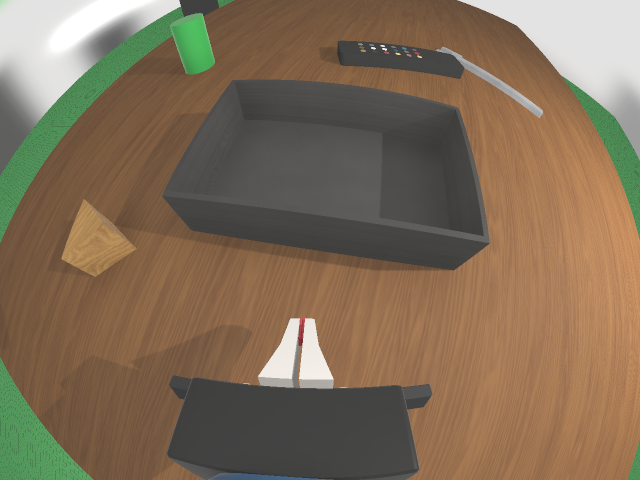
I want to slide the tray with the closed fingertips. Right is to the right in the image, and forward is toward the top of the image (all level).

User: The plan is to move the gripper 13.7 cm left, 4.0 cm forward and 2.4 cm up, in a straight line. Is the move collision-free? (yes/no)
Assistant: yes

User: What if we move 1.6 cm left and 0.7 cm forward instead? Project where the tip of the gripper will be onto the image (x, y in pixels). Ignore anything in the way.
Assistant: [273, 307]
